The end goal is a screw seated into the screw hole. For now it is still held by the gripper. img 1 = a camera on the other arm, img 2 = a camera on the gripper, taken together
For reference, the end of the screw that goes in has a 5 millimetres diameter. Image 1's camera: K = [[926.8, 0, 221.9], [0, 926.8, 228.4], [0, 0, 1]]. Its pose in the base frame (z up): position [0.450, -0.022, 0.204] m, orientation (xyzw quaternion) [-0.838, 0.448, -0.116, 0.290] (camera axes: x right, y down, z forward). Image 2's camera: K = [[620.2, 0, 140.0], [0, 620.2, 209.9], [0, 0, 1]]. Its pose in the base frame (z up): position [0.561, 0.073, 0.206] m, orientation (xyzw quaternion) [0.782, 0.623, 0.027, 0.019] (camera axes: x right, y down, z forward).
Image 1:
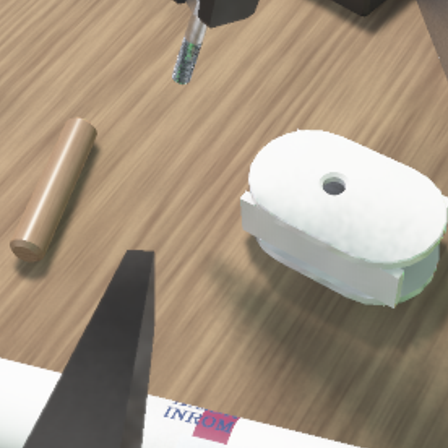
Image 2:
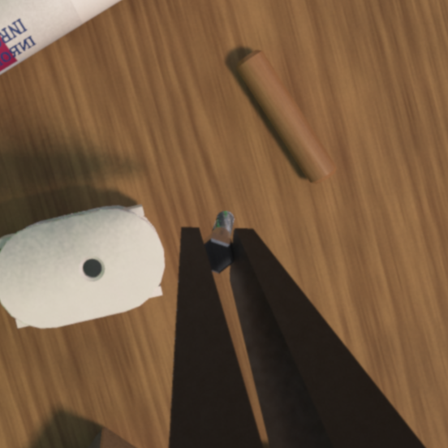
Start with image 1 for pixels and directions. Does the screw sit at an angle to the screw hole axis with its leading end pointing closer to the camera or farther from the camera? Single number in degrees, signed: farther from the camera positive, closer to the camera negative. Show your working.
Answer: Leading end at [180, 78]
10 mm back along its center line: [189, 50]
If it were straight, that would be at [176, 49]
The difference has a component of 0.6 px closer to the camera
At about 2.75 px/mm, that's 0.6 / 2.75 = 0.2 mm
Its rear end leans asin(0.2 / 10) = 1° that way, so its leading end points farther from the camera
Answer: +1
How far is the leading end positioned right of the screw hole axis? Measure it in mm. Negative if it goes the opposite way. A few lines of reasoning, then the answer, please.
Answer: Leading end at [180, 78], screw hole at [334, 183]
Gap along the axis ≈ 25.6 mm
Pushed straight in, it lands at [190, 143]
Its miss has a component of 142.0 px left
Scale that way ≈ 3.63 px/mm
Offset = 142.0 / 3.63 = 39.1 mm
Answer: -39.1
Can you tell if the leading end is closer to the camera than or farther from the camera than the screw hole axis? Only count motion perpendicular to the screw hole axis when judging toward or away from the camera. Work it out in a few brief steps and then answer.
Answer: Leading end at [180, 78], screw hole at [334, 183]
Gap along the axis ≈ 25.6 mm
Pushed straight in, it lands at [190, 143]
Its miss has a component of 47.7 px farther from the camera
Scale that way ≈ 2.77 px/mm
Offset = 47.7 / 2.77 = 17.2 mm
Answer: farther
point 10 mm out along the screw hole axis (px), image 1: [335, 159]
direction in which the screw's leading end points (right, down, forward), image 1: [-0.25, 0.56, 0.79]
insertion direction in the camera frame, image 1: [0.07, 0.59, 0.80]
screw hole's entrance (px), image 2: [91, 268]
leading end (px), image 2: [225, 218]
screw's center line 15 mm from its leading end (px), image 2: [220, 236]
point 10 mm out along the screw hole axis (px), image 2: [89, 274]
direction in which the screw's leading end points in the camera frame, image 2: [0.21, -0.28, 0.94]
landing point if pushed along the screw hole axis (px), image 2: [213, 212]
